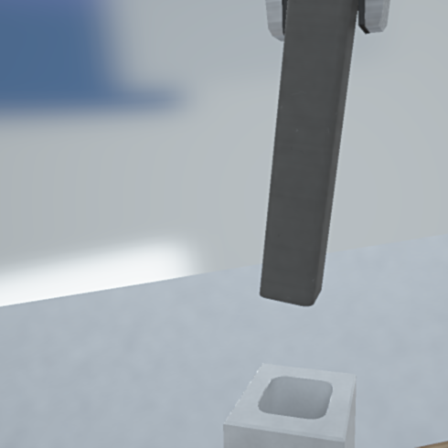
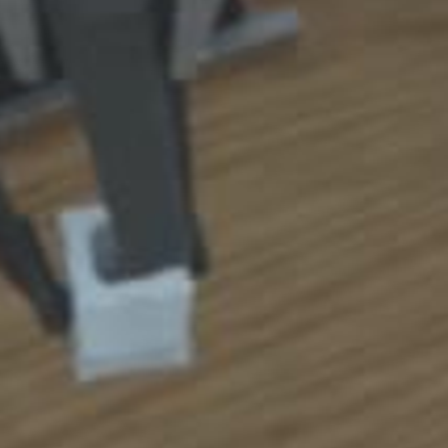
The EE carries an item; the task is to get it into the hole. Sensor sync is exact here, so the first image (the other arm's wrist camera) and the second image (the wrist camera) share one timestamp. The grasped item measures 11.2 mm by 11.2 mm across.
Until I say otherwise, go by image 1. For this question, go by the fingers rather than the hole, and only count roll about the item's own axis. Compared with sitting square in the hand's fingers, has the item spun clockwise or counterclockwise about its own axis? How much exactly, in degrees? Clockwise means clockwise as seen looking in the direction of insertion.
Counterclockwise, 7°

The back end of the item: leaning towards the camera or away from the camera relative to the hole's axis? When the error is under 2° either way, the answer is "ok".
Towards

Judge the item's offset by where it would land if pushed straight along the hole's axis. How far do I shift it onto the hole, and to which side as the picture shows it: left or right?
1 mm to the right

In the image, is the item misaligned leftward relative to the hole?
Yes

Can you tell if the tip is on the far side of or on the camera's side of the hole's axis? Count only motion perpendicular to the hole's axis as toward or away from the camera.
Far side

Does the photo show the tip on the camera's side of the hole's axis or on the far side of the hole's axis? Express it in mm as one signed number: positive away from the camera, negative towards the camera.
8

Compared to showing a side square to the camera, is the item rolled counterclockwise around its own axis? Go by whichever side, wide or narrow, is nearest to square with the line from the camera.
No

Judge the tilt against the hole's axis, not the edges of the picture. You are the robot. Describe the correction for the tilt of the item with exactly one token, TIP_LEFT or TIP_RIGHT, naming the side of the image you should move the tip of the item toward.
TIP_RIGHT

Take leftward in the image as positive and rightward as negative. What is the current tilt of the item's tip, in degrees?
6°
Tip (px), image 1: (291, 291)
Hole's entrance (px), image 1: (296, 395)
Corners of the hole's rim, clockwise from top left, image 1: (274, 373), (334, 381), (324, 420), (253, 410)
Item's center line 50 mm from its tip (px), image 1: (320, 35)
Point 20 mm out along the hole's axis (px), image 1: (297, 293)
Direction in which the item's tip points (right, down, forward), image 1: [-0.11, 0.97, 0.20]
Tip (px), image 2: (152, 243)
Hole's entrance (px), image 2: (125, 249)
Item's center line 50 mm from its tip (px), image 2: (111, 61)
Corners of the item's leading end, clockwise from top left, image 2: (114, 221), (180, 209), (192, 266), (124, 278)
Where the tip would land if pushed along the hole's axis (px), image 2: (149, 284)
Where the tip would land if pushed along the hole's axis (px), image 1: (290, 372)
